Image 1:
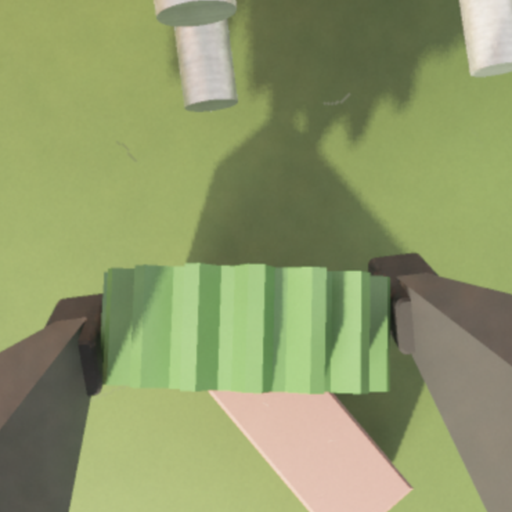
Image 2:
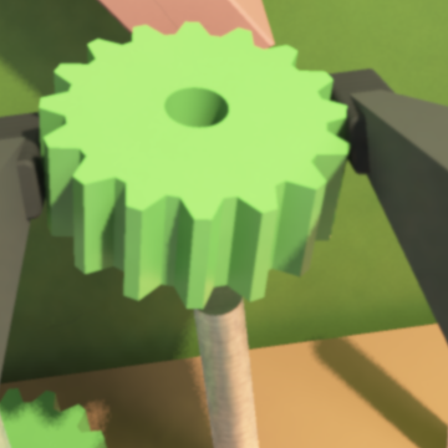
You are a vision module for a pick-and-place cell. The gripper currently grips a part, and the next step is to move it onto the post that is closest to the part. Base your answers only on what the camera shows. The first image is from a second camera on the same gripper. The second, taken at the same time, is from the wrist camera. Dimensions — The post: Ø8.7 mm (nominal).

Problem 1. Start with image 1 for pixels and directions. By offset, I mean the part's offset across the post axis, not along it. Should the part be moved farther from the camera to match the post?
Yes

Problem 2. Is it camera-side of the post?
Yes.

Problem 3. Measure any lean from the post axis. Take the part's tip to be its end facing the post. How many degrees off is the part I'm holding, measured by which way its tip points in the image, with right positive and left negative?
9°

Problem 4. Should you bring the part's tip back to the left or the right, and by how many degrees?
The left, 9°

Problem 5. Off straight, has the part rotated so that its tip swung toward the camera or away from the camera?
Away from the camera

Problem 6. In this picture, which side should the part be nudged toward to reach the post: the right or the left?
It should be nudged toward the left.

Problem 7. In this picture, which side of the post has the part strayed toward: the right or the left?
It has strayed toward the right.

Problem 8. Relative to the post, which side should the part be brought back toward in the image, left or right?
Left
